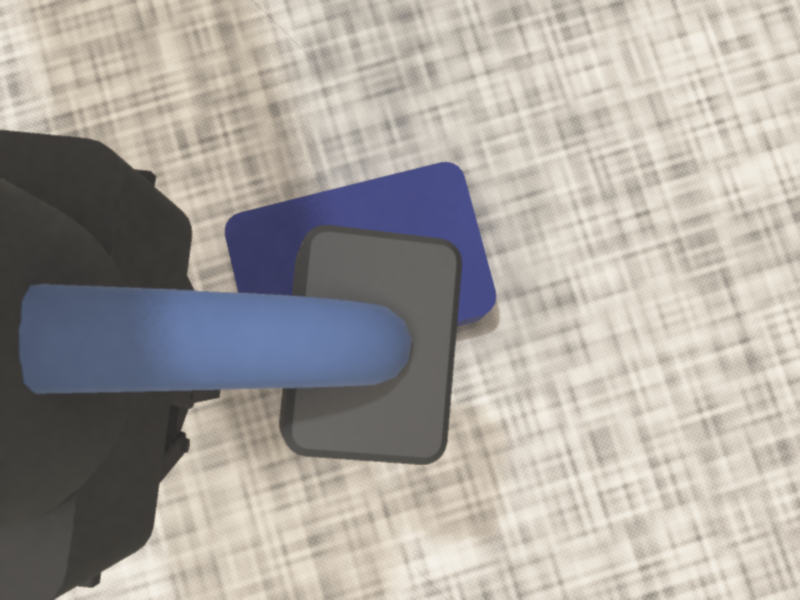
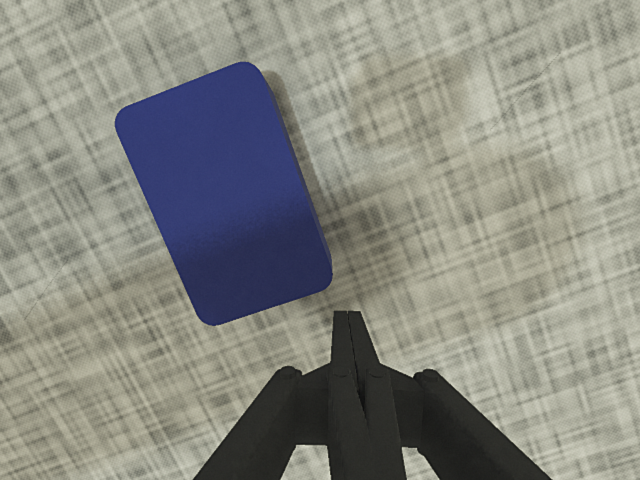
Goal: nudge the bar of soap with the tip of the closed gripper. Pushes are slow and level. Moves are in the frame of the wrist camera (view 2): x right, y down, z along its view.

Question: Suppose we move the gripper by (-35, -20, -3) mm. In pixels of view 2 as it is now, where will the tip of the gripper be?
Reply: (266, 285)

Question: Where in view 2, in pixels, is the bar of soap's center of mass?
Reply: (236, 200)

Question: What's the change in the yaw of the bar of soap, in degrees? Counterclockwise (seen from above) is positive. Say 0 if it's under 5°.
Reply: -11

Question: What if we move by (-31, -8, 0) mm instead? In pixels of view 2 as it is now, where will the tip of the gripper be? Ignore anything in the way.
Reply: (276, 311)

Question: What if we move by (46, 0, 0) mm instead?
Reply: (450, 329)

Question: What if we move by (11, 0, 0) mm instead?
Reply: (370, 329)

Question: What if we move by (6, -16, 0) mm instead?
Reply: (359, 292)

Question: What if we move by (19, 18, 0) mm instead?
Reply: (388, 370)

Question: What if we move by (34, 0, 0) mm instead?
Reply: (423, 329)

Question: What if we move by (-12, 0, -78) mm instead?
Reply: (317, 429)
